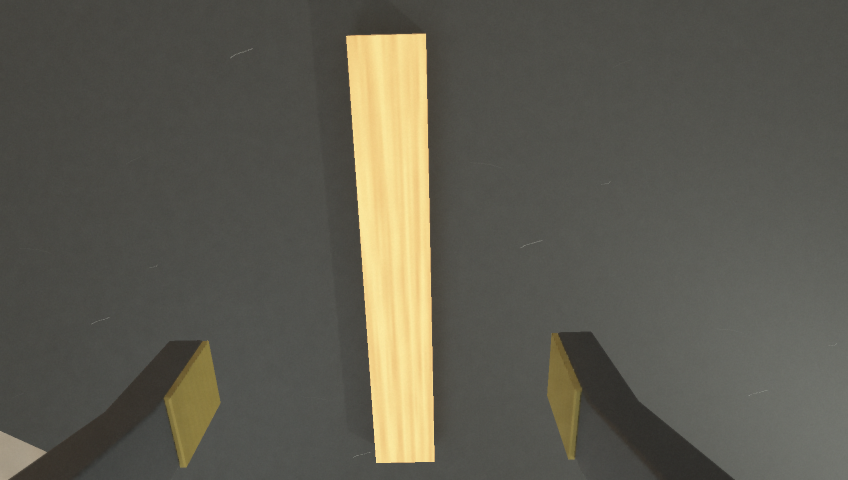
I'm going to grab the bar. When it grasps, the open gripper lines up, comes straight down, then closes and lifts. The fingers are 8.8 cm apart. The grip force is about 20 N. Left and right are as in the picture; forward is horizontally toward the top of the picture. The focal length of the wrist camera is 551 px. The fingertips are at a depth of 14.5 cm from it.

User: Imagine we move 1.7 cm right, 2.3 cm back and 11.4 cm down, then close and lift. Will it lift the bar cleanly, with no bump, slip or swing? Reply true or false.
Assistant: true

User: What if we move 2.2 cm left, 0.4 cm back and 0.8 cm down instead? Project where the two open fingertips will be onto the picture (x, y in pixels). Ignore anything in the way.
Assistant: [148, 367] and [462, 360]

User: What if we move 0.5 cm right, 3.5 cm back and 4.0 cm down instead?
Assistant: [283, 388] and [530, 383]

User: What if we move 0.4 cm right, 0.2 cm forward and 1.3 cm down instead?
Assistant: [245, 339] and [555, 332]

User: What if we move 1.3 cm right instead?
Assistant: [264, 371] and [598, 364]

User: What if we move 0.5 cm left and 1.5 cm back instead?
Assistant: [205, 419] and [527, 412]

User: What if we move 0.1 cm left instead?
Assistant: [213, 372] and [546, 364]

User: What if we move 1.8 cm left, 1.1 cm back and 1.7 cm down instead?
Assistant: [180, 371] and [474, 364]
